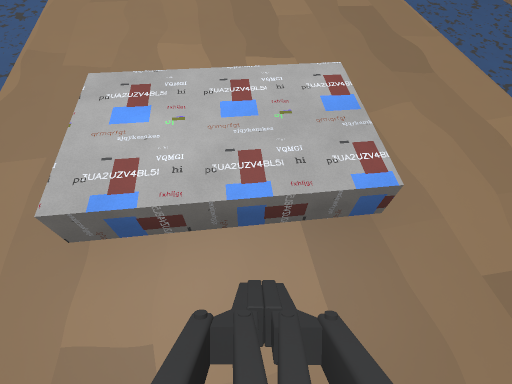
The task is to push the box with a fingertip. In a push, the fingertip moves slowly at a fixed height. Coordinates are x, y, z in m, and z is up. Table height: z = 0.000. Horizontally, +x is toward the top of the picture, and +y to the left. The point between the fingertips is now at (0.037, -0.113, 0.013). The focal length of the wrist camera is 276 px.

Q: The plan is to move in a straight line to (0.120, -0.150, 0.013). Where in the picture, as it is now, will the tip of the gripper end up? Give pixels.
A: (316, 164)

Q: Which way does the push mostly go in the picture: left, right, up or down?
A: up

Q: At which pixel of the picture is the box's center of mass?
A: (225, 138)

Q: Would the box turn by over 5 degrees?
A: Yes

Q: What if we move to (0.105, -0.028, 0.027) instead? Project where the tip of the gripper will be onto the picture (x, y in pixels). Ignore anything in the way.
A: (114, 167)
